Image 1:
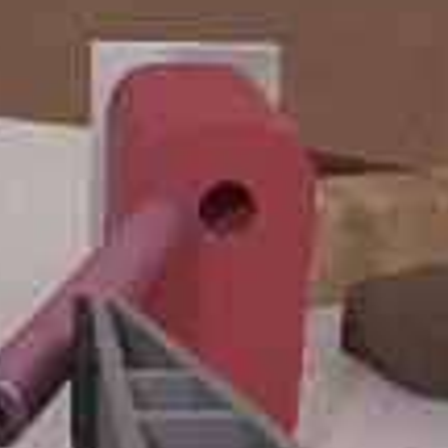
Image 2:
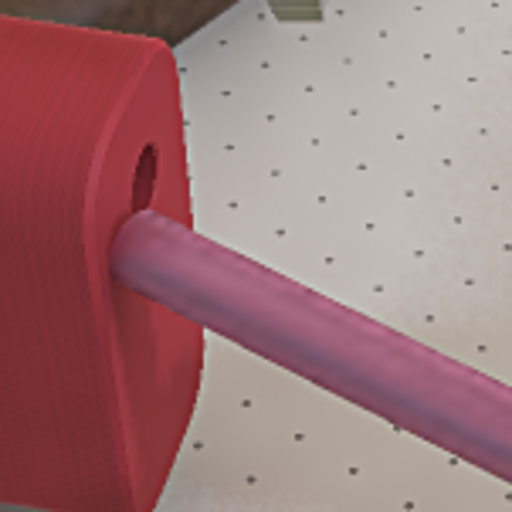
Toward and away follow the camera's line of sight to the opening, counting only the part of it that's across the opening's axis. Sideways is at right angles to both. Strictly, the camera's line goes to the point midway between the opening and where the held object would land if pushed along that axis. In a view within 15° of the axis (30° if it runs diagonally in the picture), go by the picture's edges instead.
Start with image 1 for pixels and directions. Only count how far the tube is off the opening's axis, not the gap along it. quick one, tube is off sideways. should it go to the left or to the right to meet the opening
to the right
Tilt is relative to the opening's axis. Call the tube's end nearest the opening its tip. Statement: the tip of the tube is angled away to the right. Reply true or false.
true
